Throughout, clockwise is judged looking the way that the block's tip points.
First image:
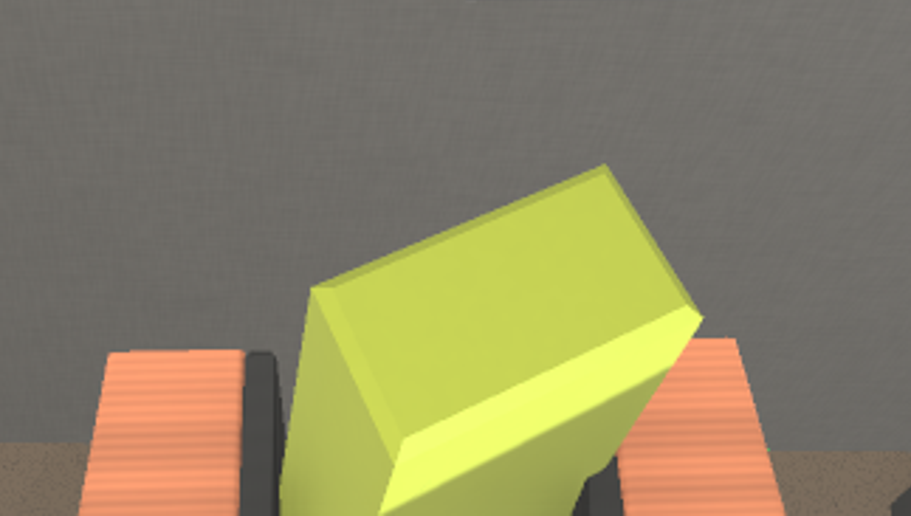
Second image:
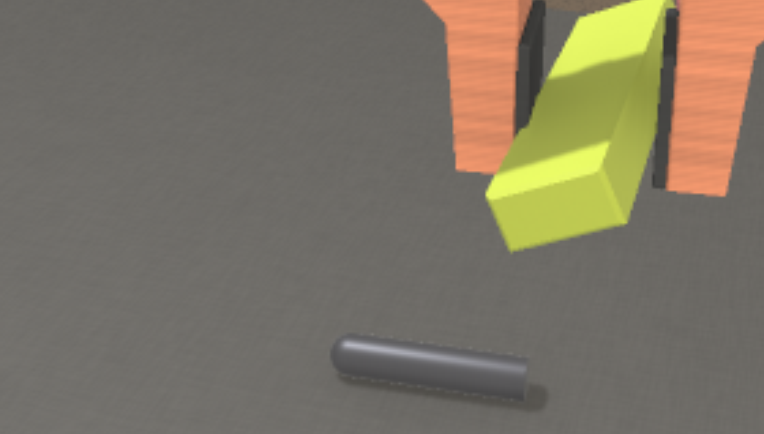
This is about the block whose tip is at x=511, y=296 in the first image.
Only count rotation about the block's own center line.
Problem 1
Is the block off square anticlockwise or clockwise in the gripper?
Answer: Clockwise
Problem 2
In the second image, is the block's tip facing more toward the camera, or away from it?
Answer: Toward
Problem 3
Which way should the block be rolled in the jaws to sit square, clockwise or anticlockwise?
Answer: Anticlockwise
